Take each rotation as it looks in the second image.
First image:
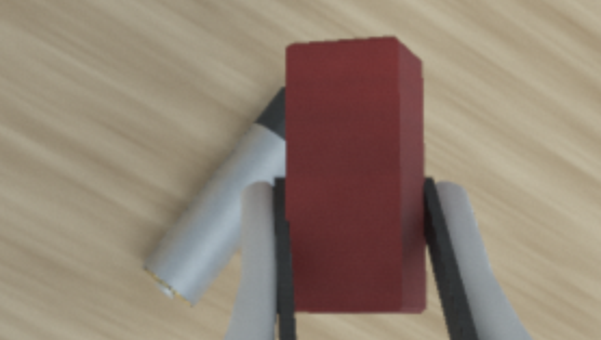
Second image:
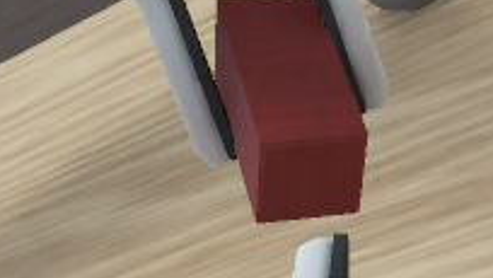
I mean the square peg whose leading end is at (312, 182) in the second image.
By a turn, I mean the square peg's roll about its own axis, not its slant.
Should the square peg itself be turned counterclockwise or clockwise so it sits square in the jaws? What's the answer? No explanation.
Counterclockwise
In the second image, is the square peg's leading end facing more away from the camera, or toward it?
Toward
